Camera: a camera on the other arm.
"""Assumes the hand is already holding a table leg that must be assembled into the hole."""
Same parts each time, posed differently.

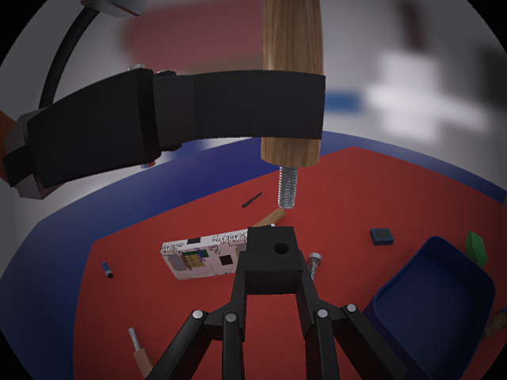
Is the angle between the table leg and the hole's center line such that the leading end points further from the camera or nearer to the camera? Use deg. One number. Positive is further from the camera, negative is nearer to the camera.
0

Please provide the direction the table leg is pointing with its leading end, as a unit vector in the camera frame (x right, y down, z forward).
[0.00, 0.87, 0.50]

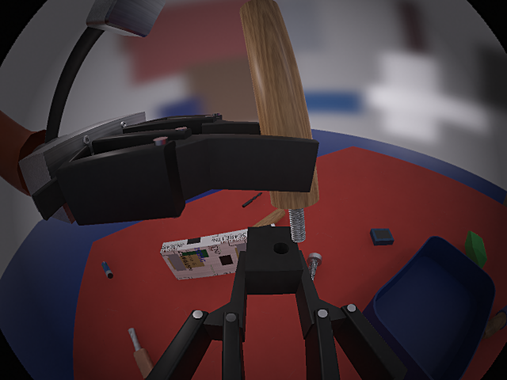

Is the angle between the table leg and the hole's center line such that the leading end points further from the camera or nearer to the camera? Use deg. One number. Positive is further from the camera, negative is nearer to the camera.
-9

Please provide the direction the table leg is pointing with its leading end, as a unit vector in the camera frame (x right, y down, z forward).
[0.17, 0.93, 0.31]

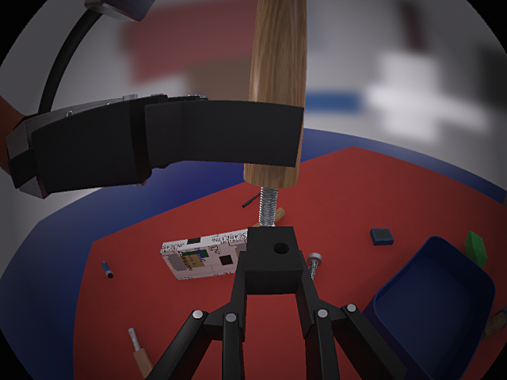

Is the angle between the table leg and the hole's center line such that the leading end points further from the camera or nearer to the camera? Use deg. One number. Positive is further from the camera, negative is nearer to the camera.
-5

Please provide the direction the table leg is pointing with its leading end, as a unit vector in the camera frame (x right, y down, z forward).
[-0.06, 0.90, 0.42]
